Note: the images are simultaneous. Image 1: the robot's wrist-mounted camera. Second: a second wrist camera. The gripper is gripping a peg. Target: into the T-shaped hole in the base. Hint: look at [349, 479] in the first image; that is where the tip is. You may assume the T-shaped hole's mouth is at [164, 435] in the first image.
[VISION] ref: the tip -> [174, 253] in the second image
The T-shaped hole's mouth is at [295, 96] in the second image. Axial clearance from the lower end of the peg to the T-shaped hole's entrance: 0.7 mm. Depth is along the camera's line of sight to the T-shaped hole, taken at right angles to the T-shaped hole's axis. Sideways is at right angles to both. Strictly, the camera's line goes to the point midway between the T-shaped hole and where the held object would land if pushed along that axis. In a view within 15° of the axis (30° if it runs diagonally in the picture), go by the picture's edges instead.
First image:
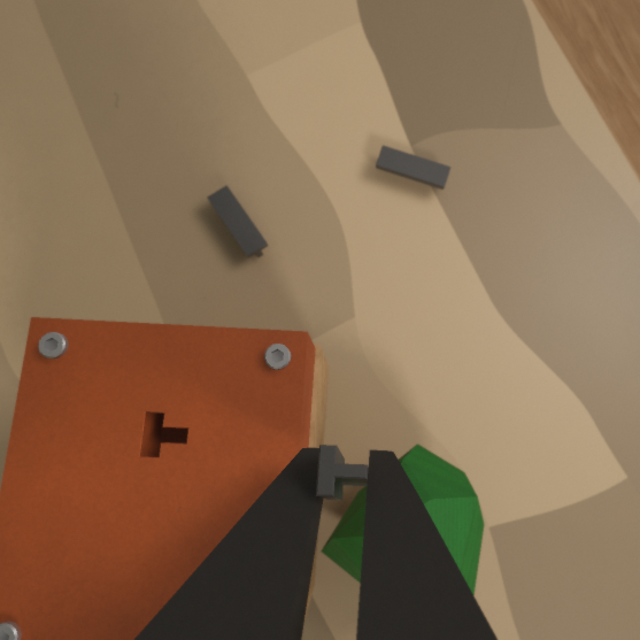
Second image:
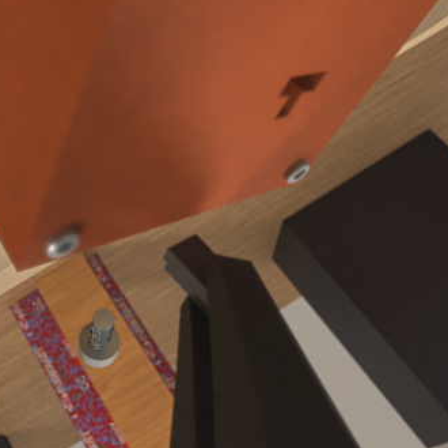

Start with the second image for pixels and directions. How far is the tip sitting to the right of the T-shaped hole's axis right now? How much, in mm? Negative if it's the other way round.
-31.6

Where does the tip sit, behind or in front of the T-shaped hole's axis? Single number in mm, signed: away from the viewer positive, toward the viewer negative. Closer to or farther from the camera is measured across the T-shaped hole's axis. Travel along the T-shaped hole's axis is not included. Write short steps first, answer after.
The second image: tip at [174, 253], T-shaped hole at [295, 96]
The first image: tip at [349, 479], T-shaped hole at [164, 435]
Let g be the gap along the axis, d the offset away from the second image's camera, and s the offset to the right in the second image
s ≈ -31.6 mm
In the second image it looks 5.7 mm out along the axis: 0.92 g + 0.39 d + 0.07 s = 5.7
In the first image it looks -33.7 mm out along the axis: 0.3 g - 0.66 d + 0.69 s = -33.7
Solving: g = 0.8 mm, d = 18.4 mm
Final answer: 18.4
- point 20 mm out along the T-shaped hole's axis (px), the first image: [125, 435]
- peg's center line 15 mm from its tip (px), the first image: [345, 474]
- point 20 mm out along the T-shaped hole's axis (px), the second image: [390, 193]
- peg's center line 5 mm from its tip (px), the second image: [192, 272]
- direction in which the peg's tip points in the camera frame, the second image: [-0.62, -0.67, 0.41]
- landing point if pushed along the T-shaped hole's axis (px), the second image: [171, 250]
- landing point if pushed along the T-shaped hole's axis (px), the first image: [349, 479]
